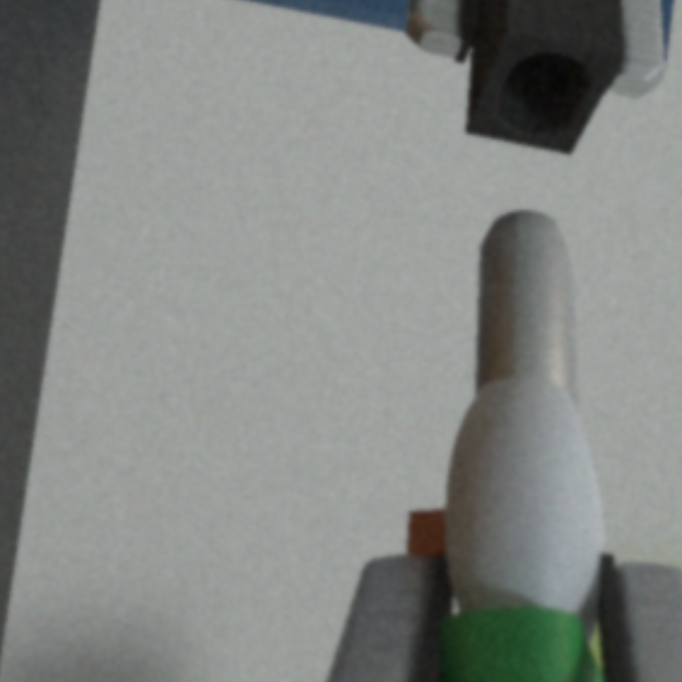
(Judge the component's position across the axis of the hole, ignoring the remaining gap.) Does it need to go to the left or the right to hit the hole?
right
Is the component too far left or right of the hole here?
left
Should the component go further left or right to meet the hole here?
right
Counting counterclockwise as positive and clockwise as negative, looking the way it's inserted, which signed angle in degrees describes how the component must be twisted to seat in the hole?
-26°
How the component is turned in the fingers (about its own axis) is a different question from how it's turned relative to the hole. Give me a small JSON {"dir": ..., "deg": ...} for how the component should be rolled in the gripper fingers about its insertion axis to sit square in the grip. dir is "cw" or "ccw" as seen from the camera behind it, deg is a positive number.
{"dir": "cw", "deg": 10}
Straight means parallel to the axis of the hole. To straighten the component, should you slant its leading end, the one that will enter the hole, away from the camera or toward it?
toward
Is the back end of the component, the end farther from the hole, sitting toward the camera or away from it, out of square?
Toward the camera
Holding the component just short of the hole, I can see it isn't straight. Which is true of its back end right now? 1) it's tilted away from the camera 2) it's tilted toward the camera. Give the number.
2
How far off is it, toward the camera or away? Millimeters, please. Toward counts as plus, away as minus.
+1.1 mm
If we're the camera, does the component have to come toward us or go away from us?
away from us
